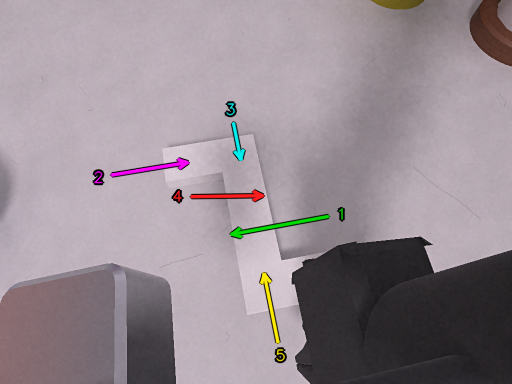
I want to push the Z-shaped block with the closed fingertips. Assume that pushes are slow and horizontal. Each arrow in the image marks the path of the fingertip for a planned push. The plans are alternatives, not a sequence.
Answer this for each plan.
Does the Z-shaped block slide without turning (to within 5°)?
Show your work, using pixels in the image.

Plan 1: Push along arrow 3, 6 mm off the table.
Center of mass: (250, 216)
Path: (233, 123) to (240, 159)
Looking along the push, its line passes 1 mm left of the center of mass.
That leaves almost no lever to turn it.
Answer: Yes.

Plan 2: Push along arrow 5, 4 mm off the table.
Center of mass: (250, 216)
Path: (277, 341) to (264, 274)
Looking along the push, its line passes 2 mm right of the center of mass.
That leaves almost no lever to turn it.
Answer: Yes.
